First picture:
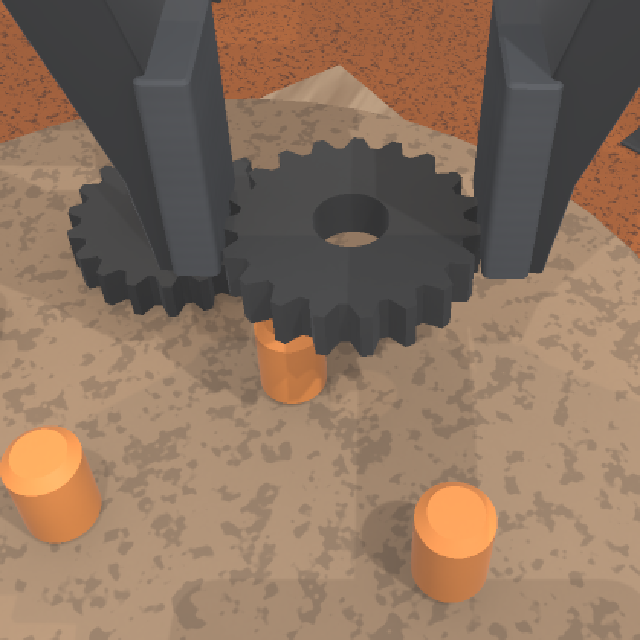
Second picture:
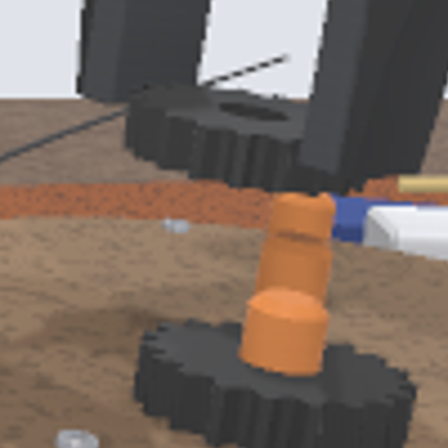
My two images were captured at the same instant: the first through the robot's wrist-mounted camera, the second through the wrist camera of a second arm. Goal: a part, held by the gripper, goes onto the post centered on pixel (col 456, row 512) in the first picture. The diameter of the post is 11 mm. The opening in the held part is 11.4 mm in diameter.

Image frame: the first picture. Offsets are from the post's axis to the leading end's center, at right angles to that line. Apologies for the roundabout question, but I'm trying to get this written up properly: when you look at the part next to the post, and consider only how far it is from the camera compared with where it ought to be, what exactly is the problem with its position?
It's too far from the camera
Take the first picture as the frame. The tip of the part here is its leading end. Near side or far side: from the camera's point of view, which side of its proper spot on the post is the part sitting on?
Far side
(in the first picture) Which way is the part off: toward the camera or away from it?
Away from the camera, 36 mm.
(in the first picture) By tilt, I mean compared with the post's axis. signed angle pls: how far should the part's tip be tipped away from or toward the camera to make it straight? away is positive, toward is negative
+2°
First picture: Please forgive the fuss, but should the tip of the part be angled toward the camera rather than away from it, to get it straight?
No
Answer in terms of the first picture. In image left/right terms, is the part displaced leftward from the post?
Yes
